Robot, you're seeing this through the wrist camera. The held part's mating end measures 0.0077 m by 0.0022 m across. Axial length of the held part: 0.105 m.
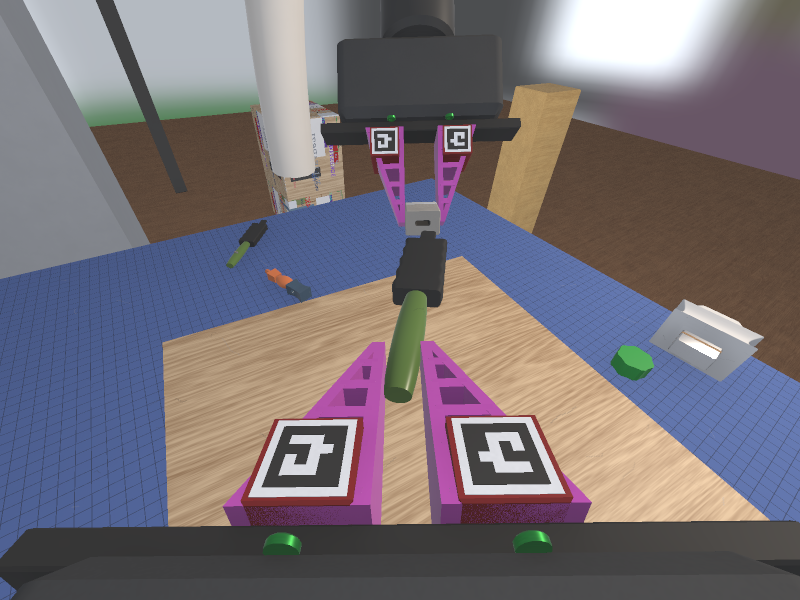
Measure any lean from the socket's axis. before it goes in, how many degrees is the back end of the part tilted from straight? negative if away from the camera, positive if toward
-5°

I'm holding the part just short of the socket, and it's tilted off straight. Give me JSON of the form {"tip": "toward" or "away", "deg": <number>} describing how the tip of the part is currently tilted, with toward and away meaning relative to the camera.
{"tip": "toward", "deg": 5}

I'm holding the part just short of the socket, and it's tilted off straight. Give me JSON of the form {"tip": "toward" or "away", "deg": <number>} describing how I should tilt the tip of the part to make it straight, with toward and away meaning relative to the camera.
{"tip": "away", "deg": 5}

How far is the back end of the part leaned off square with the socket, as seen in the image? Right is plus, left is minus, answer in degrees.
-11°

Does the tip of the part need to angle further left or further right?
Further left

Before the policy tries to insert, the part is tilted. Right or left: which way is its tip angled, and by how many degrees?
Right, 11 degrees

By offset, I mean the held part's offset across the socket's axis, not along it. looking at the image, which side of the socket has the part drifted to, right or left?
right
